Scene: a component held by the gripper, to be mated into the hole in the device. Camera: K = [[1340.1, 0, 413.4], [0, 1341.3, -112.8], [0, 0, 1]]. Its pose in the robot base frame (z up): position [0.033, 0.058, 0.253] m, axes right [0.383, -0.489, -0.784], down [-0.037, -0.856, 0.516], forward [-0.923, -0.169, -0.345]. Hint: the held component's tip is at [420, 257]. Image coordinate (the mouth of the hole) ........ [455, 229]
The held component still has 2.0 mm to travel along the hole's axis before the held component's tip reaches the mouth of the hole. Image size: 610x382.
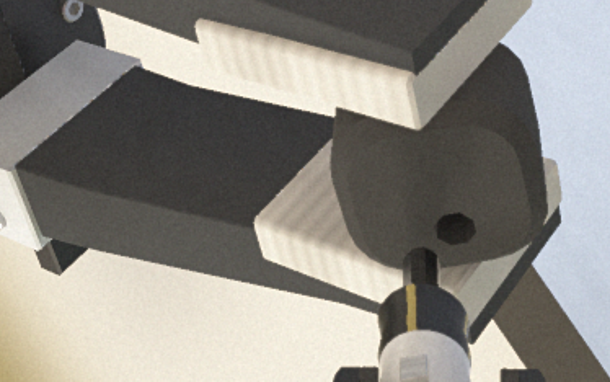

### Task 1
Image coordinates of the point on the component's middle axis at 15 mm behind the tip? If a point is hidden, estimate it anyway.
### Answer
[424, 363]

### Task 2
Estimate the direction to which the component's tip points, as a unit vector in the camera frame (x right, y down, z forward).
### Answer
[-0.03, -0.54, 0.84]

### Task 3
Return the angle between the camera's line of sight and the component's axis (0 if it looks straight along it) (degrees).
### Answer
48.4 deg

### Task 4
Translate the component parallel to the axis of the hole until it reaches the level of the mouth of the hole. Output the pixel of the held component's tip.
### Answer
[420, 245]

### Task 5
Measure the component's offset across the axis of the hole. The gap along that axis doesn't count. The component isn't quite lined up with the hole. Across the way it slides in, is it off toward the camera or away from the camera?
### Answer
away

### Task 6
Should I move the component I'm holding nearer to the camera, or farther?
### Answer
I should move it nearer.

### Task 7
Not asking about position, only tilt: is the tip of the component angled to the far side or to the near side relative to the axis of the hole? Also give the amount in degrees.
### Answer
near side, 6.2 deg

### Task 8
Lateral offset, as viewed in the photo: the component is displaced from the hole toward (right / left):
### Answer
Left

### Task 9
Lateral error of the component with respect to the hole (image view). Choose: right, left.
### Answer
Left

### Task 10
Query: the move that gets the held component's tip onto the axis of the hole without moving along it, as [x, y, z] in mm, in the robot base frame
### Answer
[2.8, 0.2, -4.0]

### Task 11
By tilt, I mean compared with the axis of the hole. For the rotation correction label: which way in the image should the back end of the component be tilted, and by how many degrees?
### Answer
Left, 2.0°

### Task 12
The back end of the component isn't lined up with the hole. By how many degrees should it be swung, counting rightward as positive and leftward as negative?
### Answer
-2.0°

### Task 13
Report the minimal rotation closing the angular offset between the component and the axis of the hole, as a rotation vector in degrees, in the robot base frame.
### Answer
[-3, 1, 5]

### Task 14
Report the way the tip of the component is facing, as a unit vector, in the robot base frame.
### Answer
[-0.76, 0.34, -0.55]
